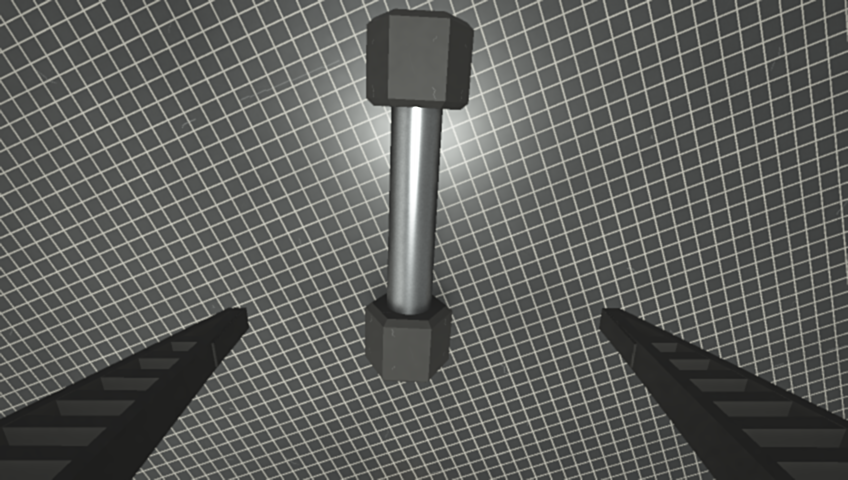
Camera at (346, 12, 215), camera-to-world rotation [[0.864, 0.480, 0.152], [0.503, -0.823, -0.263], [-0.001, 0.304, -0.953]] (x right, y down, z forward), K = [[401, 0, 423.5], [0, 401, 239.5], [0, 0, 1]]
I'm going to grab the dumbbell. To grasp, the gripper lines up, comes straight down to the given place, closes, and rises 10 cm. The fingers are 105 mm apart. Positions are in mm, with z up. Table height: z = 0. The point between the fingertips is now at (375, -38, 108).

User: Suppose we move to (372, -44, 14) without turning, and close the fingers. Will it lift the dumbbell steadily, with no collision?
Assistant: Yes.
